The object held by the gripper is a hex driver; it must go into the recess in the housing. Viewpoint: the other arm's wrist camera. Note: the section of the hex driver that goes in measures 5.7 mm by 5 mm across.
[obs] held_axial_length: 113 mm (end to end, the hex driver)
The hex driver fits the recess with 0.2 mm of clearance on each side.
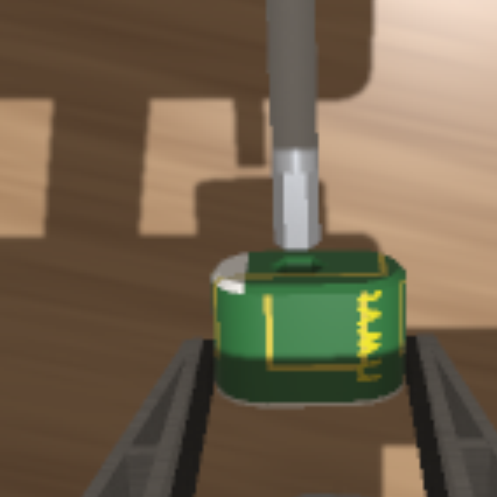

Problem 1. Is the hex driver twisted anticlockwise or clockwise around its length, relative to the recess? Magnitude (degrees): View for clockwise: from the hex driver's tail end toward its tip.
Can't tell exactly from this view: probably between 14° clockwise and 22° anticlockwise. I'd look again from closer, or from another side.

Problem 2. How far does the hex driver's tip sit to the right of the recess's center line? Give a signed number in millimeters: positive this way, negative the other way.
-0.2

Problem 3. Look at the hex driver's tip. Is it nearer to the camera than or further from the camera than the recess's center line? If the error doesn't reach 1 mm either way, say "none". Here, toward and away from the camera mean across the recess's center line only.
none

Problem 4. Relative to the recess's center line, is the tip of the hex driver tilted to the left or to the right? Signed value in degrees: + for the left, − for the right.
0

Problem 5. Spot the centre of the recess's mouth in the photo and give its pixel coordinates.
[298, 265]

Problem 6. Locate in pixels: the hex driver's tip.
[297, 244]

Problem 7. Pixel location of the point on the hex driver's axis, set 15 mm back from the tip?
[294, 128]

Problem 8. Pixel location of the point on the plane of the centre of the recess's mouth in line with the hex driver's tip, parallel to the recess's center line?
[297, 265]

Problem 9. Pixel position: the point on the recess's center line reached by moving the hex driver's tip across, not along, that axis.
[298, 244]
